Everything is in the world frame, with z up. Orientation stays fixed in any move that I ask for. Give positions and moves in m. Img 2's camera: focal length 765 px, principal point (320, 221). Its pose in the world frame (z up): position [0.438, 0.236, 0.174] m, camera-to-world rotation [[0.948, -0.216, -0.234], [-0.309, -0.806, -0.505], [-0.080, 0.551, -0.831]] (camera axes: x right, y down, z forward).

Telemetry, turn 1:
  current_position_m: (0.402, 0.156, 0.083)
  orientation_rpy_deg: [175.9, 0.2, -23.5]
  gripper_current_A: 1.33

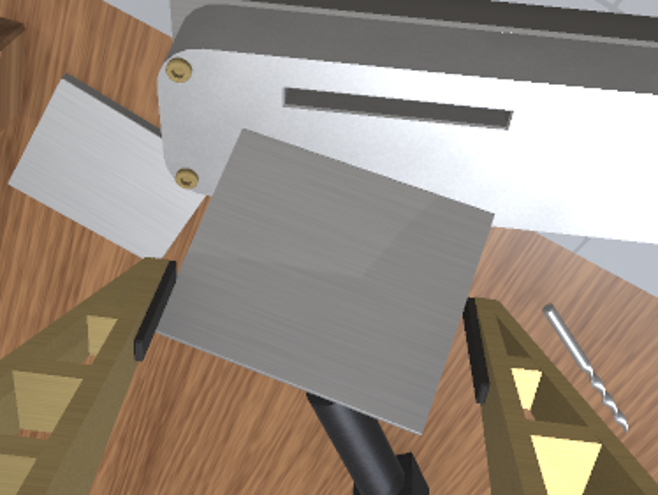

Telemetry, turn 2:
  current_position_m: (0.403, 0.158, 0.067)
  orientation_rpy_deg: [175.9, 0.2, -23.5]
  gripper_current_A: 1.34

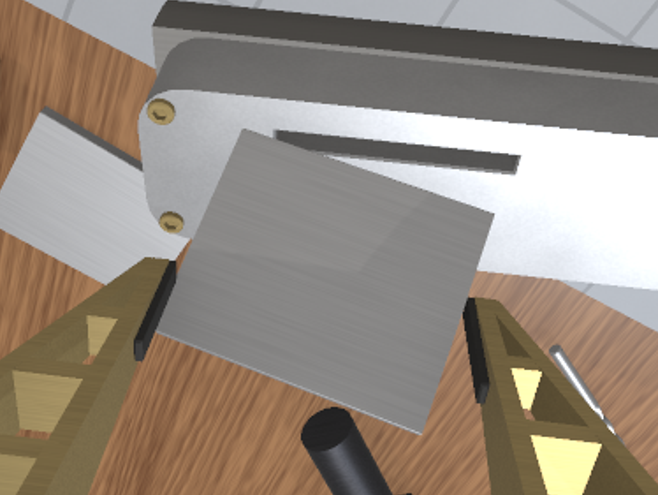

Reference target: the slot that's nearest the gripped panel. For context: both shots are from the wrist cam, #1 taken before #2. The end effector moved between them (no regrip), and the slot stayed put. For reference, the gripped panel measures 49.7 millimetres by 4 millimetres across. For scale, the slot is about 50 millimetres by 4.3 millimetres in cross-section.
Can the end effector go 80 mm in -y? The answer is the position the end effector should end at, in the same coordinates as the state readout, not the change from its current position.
(0.403, 0.078, 0.067)
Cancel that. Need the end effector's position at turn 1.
(0.402, 0.156, 0.083)
